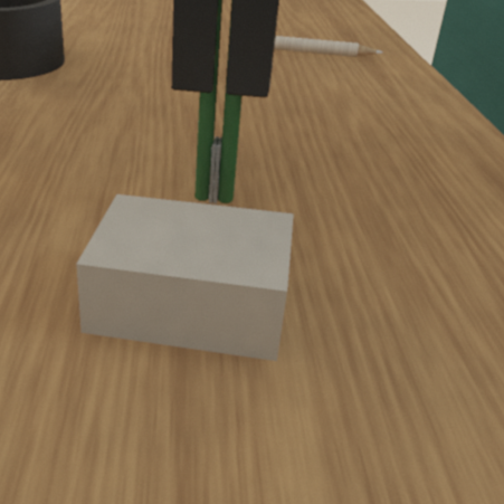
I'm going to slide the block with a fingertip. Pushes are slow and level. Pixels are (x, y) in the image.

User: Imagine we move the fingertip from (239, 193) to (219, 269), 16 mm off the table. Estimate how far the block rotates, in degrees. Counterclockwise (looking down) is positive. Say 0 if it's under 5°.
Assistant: -14
